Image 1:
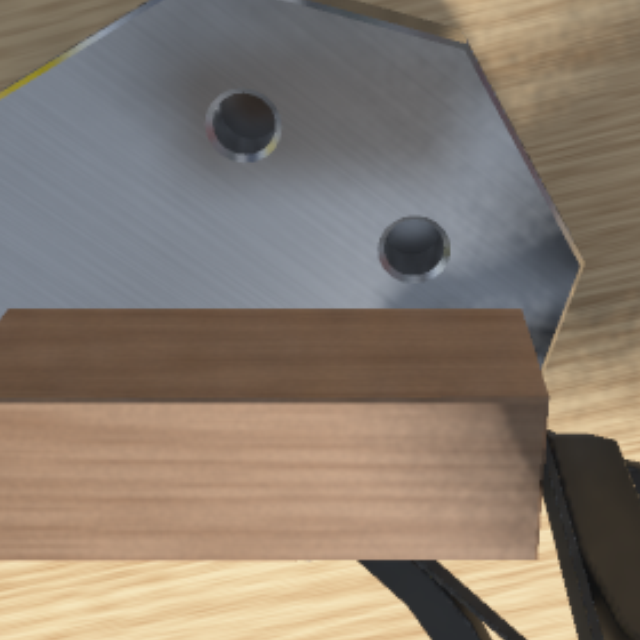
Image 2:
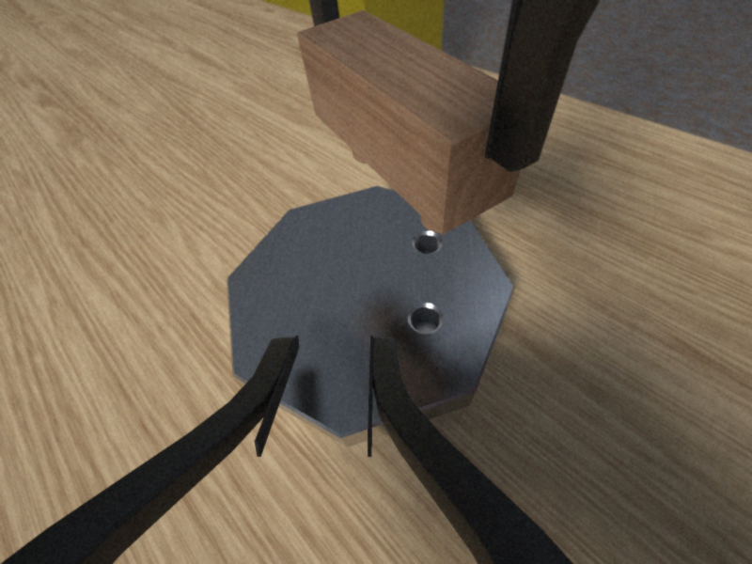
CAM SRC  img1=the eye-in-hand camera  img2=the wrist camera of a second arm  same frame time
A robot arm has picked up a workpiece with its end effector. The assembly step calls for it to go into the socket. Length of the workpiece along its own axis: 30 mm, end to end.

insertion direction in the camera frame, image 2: [0.09, 0.58, 0.81]
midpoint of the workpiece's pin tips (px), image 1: (276, 340)
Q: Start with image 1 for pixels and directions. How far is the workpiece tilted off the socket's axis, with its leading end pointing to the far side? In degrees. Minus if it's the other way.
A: +0.3
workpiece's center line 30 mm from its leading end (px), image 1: (248, 483)
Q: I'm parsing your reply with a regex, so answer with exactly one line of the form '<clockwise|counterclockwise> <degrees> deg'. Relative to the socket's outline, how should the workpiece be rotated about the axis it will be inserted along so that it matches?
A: clockwise 37.7 deg
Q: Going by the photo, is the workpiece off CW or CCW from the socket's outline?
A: It's off 37.7° CCW.
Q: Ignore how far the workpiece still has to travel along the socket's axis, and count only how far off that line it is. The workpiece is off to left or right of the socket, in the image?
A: Left
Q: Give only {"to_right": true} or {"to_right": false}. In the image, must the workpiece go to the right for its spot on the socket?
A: {"to_right": true}
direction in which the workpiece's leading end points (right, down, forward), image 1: [0.00, -0.38, 0.92]
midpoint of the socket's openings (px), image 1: (330, 189)
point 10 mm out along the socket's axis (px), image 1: (328, 211)
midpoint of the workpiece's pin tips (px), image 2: (401, 184)
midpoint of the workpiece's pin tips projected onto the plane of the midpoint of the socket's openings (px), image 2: (404, 275)
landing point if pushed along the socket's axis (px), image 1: (298, 224)
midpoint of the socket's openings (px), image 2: (426, 277)
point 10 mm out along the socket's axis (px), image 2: (427, 259)
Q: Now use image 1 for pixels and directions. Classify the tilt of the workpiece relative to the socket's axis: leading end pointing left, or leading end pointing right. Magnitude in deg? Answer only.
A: 0.0°
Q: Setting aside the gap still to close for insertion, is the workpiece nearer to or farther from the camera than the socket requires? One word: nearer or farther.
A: farther
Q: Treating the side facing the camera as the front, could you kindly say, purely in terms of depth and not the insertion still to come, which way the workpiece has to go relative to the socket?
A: Toward the front
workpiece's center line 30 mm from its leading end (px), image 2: (396, 60)
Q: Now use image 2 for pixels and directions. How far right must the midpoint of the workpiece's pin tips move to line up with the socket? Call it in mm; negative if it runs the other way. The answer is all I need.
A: +7.5
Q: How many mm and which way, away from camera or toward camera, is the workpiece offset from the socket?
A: 0.8 mm away from the camera.
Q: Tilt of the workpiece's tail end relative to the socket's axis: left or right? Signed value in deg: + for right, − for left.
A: +0.3
